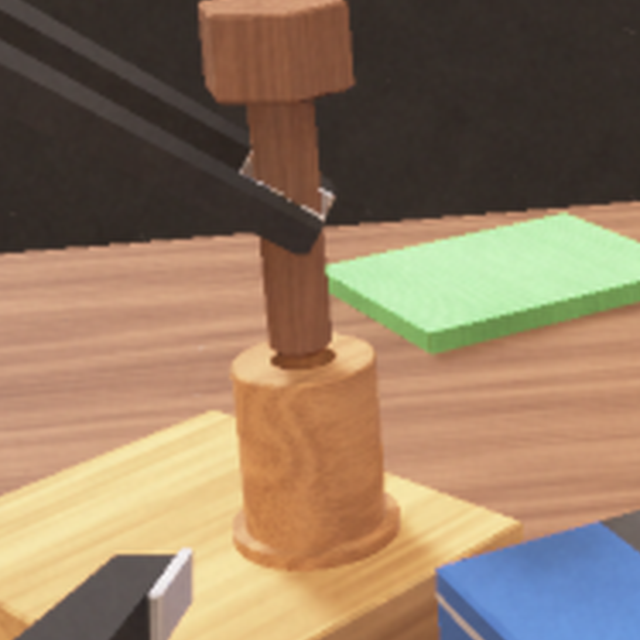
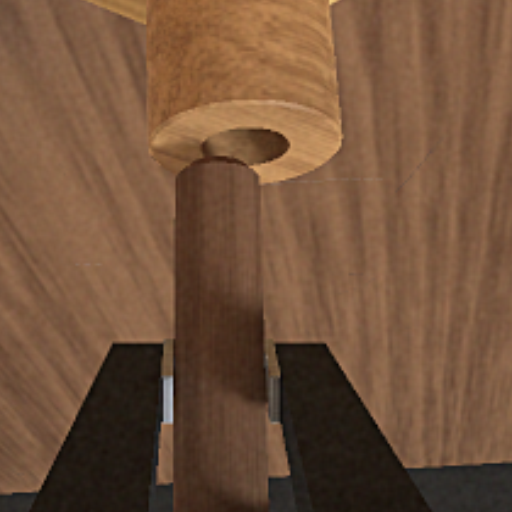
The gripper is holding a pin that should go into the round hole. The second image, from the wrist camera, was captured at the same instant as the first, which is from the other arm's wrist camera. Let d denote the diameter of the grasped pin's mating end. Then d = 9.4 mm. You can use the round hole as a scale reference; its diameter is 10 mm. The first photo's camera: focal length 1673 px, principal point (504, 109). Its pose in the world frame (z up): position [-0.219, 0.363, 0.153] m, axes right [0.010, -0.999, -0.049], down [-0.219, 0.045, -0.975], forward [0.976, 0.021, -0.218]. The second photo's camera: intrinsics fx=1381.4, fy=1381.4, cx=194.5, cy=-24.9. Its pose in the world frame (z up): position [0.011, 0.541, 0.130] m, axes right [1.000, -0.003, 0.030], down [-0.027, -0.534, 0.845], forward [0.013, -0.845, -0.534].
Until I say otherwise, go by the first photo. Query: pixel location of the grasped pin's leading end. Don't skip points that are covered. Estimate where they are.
(301, 350)
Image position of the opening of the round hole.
(303, 358)
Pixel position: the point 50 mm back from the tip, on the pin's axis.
(273, 19)
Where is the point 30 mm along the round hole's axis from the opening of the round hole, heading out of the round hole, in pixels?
(288, 164)
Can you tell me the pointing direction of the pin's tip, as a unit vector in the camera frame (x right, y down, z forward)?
[0.05, 0.97, 0.25]
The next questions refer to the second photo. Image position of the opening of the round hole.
(245, 147)
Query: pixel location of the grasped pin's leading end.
(217, 168)
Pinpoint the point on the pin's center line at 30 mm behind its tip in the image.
(220, 445)
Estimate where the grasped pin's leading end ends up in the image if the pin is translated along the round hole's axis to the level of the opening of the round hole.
(216, 149)
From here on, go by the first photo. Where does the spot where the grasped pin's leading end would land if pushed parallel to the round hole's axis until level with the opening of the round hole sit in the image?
(302, 365)
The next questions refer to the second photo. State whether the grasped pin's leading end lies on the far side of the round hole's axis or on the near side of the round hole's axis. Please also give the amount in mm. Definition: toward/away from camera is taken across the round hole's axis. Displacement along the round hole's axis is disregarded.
far side, 0.1 mm
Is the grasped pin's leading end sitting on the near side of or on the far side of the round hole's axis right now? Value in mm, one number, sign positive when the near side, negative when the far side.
-0.1
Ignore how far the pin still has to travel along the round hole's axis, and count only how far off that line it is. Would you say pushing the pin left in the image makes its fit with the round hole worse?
Yes
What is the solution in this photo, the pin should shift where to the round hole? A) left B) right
B
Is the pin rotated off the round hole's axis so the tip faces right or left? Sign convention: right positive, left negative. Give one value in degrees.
2
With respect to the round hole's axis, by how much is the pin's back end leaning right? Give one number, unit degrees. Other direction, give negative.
-2
